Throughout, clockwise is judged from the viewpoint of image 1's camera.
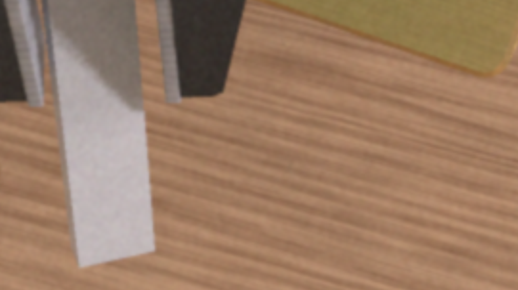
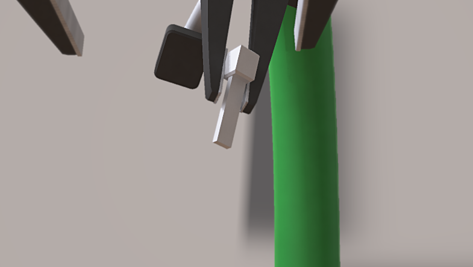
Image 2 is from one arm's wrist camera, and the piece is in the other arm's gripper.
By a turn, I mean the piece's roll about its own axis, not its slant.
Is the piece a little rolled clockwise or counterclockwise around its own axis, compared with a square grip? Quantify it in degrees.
18° counterclockwise
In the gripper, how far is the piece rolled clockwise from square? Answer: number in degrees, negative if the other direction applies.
-18
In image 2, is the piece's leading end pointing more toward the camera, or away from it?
toward
